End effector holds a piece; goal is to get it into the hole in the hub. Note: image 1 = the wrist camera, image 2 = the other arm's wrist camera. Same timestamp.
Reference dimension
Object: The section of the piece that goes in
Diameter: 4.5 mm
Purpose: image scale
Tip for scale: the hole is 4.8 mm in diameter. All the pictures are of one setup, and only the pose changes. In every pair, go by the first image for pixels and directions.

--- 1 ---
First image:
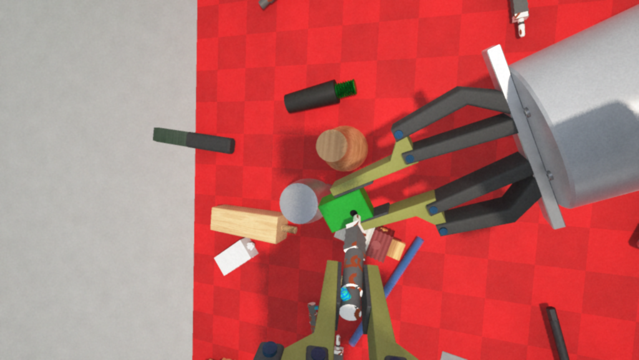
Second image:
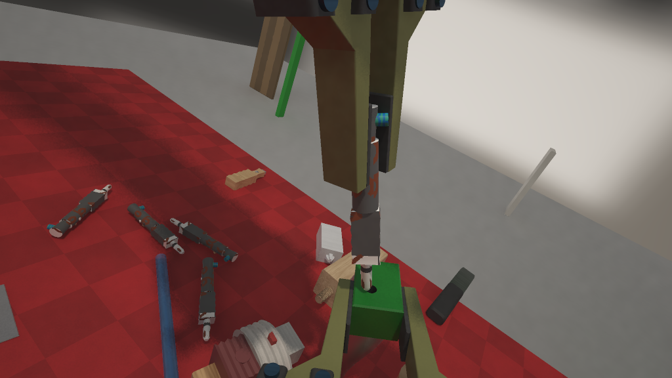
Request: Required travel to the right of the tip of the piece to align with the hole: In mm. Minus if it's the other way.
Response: -2.5
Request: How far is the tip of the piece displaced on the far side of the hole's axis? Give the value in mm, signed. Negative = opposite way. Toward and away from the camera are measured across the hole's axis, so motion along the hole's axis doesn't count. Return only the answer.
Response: 0.8
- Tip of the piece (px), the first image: (357, 216)
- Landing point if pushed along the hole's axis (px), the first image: (357, 215)
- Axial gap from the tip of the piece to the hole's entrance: 1.5 mm

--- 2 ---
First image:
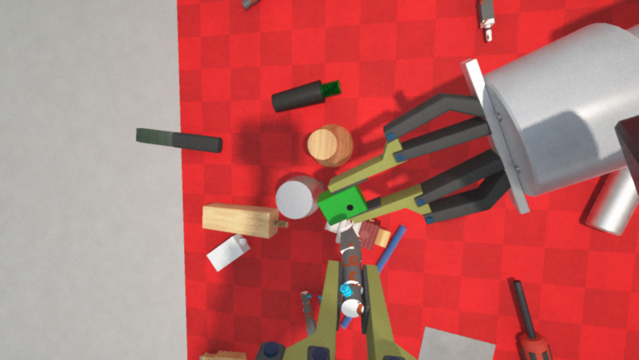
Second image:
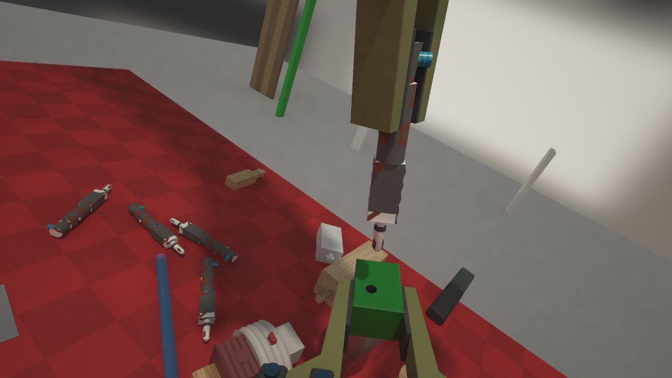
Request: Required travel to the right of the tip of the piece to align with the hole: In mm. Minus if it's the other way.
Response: 0.0
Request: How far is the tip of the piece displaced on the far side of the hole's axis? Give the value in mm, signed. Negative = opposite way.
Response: 0.0
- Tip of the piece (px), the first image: (350, 221)
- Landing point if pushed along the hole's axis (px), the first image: (350, 207)
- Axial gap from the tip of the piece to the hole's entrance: 20.4 mm
